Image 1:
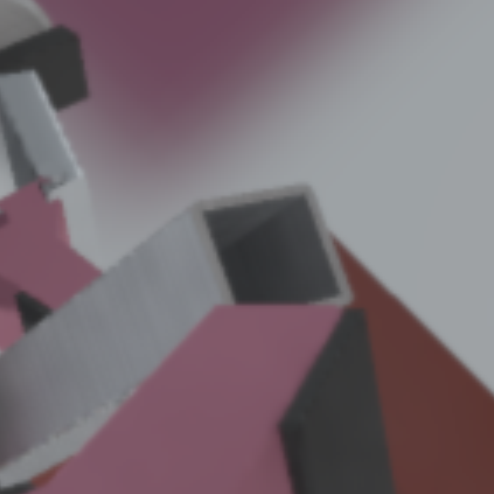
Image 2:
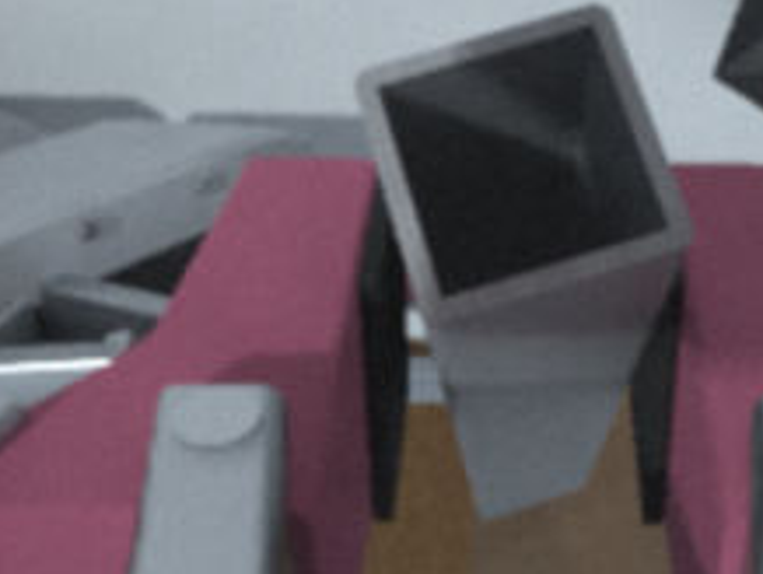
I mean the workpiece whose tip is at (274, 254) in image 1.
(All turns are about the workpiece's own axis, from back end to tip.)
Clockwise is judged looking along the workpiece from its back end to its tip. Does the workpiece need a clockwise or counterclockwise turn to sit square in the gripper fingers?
Clockwise
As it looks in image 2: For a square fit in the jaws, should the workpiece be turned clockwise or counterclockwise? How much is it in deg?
Clockwise, 18°
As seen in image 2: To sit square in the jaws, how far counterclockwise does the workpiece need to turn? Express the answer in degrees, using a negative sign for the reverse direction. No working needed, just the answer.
-18
